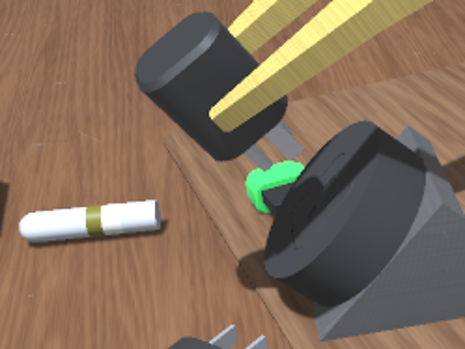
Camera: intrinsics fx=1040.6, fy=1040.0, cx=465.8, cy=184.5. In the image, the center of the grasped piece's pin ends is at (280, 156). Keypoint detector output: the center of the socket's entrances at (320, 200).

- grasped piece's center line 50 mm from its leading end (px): (186, 61)
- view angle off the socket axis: 69.1°
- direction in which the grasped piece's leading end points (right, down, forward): [0.49, 0.59, 0.64]
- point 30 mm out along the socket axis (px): (253, 156)
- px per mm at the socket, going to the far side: 1.0
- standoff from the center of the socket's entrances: 22 mm
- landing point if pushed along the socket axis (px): (330, 188)
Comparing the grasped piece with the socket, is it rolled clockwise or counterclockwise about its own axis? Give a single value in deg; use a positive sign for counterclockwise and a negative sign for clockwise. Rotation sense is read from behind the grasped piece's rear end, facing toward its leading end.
6.5
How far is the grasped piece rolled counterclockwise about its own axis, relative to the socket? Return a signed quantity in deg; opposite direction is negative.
6.5
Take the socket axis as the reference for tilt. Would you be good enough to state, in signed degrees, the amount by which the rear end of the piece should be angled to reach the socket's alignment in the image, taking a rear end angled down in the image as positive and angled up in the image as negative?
+10.0°
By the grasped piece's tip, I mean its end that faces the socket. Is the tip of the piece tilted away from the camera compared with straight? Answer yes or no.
yes
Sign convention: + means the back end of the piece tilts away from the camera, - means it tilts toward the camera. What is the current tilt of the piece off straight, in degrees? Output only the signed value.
-14.8
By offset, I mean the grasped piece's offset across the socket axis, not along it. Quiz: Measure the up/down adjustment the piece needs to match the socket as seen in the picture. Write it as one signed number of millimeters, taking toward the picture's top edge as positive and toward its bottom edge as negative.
-5 mm
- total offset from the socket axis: 6 mm
